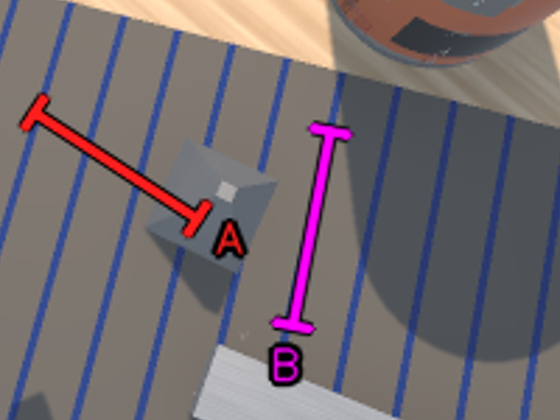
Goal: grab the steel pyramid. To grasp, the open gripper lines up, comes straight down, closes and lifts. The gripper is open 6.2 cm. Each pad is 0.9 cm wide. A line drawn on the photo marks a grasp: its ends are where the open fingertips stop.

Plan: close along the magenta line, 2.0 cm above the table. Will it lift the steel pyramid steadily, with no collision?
No
